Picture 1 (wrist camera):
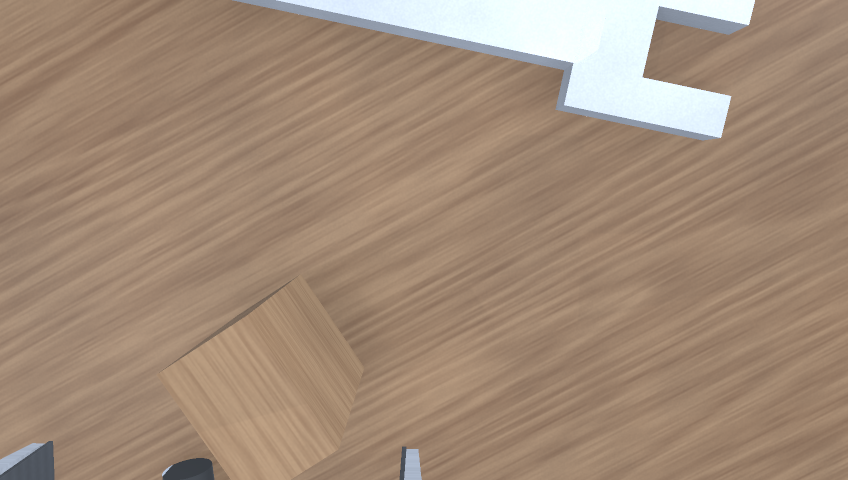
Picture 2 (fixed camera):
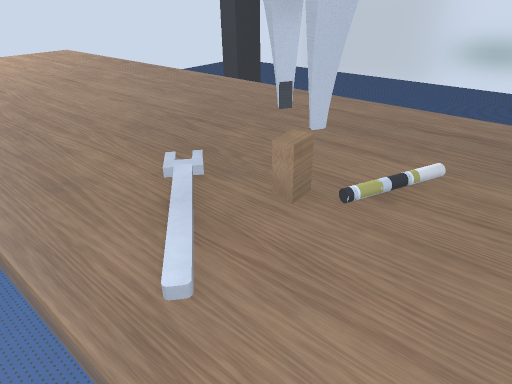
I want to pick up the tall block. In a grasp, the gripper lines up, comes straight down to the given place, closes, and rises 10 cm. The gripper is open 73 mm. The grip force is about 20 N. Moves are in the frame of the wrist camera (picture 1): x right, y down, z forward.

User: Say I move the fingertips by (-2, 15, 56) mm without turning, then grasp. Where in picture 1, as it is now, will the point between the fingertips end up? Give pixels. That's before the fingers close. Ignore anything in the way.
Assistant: (278, 456)

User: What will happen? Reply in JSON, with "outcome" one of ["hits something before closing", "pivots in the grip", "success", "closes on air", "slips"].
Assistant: {"outcome": "slips"}
